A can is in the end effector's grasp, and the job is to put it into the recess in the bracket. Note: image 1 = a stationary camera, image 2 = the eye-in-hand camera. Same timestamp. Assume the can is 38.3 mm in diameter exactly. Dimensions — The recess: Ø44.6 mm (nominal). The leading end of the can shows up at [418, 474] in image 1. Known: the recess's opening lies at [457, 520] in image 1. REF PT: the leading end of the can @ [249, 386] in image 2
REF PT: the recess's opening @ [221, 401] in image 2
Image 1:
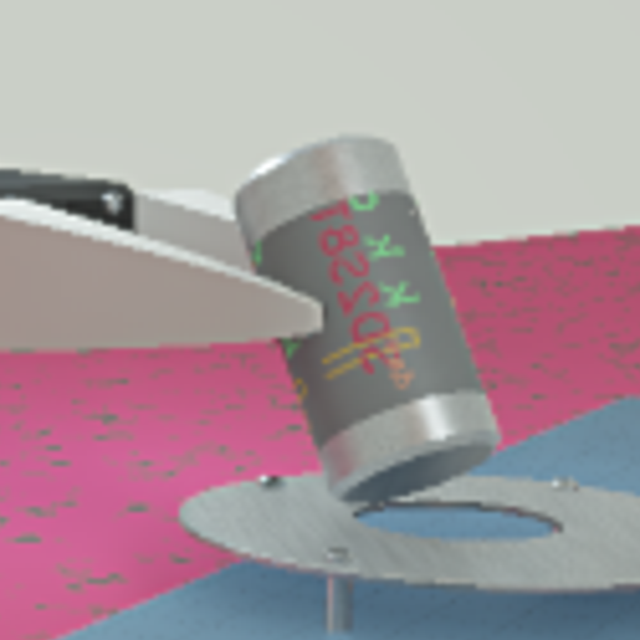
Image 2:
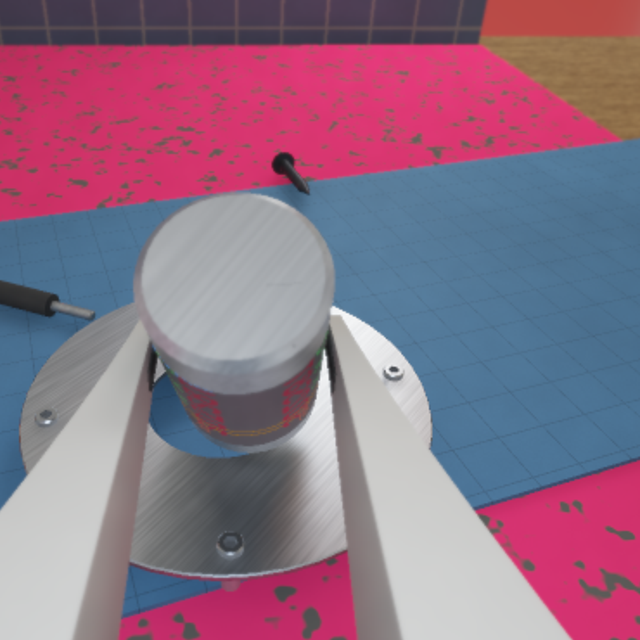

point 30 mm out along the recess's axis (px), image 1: [465, 382]
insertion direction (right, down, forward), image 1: [-0.03, 0.98, 0.18]
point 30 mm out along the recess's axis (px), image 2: [220, 319]
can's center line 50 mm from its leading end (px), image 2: [239, 319]
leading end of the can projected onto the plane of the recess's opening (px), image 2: [249, 412]
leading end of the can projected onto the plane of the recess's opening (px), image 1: [416, 520]
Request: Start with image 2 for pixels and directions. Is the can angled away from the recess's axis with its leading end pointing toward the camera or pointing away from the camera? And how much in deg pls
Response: away, 31 deg
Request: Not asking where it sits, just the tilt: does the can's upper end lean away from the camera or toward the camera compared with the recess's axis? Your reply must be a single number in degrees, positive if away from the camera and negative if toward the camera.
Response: -31
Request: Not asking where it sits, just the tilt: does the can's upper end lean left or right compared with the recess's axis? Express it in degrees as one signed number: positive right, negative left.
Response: -4
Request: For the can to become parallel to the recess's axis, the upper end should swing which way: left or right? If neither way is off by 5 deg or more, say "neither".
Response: neither
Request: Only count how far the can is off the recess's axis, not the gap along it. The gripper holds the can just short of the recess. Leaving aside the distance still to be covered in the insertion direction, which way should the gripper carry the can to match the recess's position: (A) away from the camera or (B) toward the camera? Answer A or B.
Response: A
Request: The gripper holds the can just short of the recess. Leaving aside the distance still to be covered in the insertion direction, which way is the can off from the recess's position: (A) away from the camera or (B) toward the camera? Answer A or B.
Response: B
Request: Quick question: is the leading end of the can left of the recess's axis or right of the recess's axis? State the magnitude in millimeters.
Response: right, 8 mm
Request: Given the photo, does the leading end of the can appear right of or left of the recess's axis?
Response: right
